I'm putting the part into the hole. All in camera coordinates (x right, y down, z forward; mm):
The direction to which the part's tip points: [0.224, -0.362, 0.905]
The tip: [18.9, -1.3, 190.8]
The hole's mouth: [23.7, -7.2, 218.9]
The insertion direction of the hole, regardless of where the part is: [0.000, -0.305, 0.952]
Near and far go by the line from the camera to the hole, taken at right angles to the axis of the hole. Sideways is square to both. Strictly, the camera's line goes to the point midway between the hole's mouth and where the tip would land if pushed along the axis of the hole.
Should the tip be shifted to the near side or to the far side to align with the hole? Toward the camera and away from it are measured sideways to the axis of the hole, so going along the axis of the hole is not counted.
far side
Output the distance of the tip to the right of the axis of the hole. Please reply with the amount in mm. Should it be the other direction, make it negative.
-3.5
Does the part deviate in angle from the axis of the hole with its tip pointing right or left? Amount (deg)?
right, 14°
